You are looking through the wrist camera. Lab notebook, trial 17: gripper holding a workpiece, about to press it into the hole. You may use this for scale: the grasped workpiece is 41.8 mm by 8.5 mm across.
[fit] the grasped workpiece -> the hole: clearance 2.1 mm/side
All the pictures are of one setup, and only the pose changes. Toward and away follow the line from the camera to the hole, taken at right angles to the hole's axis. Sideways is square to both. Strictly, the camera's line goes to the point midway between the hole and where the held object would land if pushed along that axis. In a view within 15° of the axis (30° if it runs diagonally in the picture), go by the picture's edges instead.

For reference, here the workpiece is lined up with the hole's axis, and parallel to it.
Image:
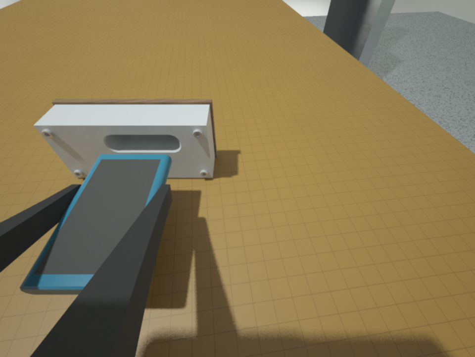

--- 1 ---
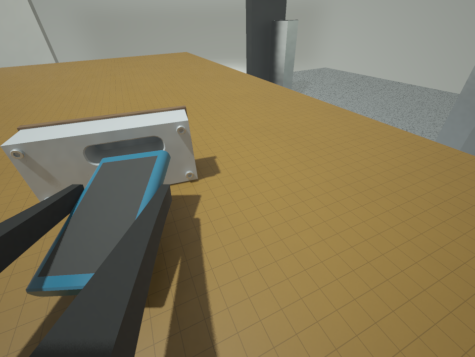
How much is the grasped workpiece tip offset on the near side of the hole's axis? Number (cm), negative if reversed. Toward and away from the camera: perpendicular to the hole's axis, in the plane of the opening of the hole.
0.32

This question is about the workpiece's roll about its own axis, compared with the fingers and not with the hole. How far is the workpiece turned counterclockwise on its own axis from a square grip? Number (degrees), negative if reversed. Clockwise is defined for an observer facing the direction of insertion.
10

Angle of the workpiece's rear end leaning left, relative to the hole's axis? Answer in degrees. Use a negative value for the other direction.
10
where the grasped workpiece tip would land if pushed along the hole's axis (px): (137, 148)
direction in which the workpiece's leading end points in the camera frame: [0.00, -0.75, 0.67]

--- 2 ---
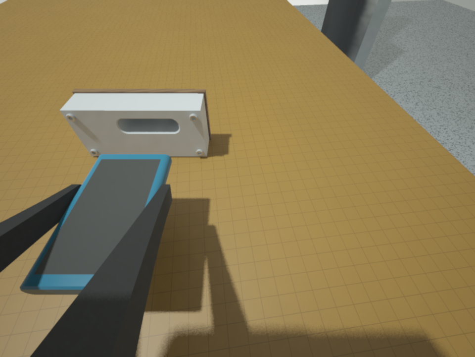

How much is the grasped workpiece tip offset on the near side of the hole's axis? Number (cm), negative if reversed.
1.46

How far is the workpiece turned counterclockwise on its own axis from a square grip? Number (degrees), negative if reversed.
0

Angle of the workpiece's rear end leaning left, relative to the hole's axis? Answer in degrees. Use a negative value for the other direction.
1
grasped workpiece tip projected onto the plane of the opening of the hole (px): (155, 112)
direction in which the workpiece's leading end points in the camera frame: [0.00, -0.75, 0.67]

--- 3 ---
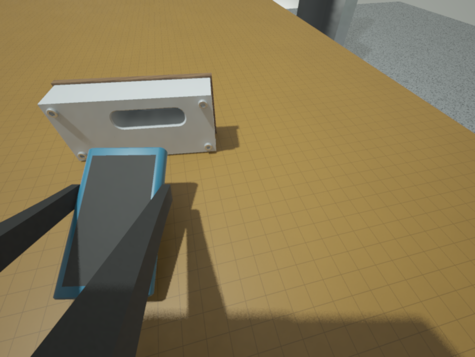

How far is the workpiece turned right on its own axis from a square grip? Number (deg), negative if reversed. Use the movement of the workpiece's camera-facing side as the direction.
1

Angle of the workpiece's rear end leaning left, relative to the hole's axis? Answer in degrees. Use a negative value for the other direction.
-6
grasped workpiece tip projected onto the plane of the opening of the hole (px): (139, 119)
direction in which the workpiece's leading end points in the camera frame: [-0.02, -0.93, 0.36]

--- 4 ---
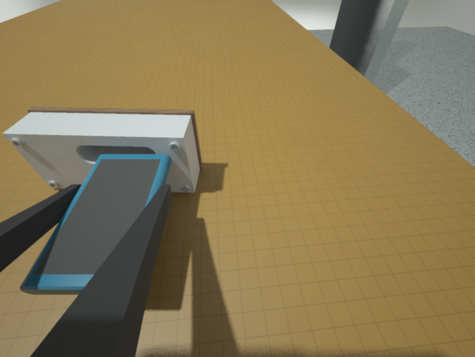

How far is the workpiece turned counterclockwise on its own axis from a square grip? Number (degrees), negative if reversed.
0

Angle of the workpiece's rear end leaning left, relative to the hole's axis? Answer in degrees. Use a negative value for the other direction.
-3
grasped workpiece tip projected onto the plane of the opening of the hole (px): (137, 157)
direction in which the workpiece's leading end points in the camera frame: [0.00, -0.75, 0.67]

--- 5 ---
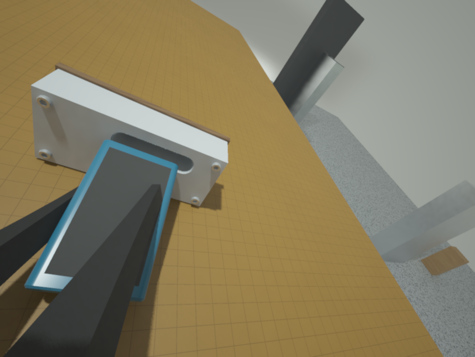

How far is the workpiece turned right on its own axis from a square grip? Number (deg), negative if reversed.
30
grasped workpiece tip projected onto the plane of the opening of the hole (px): (143, 154)
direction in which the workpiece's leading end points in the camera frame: [0.05, -0.81, 0.58]

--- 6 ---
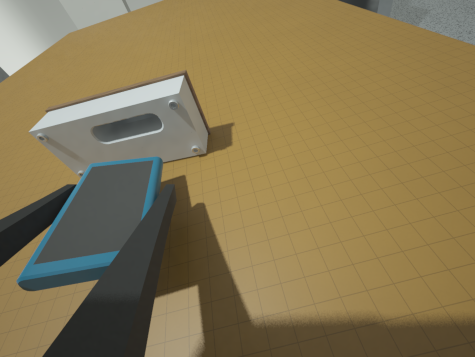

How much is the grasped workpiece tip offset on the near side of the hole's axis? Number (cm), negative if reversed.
-0.77

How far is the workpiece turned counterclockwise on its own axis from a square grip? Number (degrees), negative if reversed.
1

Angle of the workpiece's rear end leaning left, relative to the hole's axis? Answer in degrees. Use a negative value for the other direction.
-1
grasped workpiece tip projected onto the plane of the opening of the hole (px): (136, 143)
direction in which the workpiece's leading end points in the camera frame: [-0.19, -0.57, 0.80]

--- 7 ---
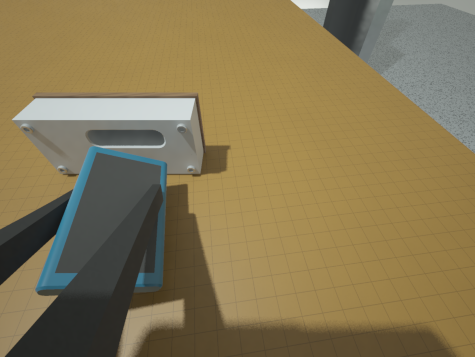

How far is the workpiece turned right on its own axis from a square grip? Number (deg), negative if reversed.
28

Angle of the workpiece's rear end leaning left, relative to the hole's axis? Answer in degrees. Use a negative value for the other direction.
-8
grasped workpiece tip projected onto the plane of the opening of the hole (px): (137, 143)
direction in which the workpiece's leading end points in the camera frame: [-0.17, -0.75, 0.64]
